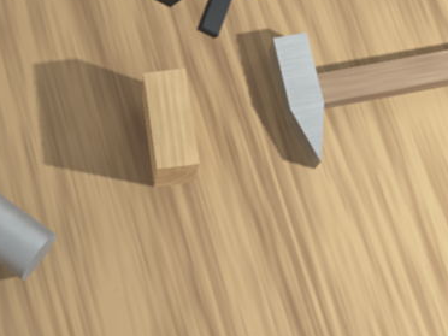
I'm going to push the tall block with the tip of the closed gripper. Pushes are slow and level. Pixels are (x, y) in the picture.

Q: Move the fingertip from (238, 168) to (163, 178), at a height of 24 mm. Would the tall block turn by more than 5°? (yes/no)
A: yes
